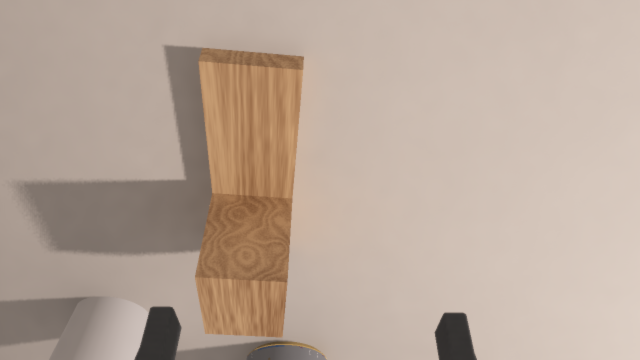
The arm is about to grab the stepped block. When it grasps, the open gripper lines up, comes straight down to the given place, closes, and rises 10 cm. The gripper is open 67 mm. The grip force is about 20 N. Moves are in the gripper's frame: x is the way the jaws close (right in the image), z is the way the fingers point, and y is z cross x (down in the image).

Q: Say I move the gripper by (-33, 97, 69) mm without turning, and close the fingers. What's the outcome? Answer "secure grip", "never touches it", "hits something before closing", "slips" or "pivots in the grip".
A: secure grip
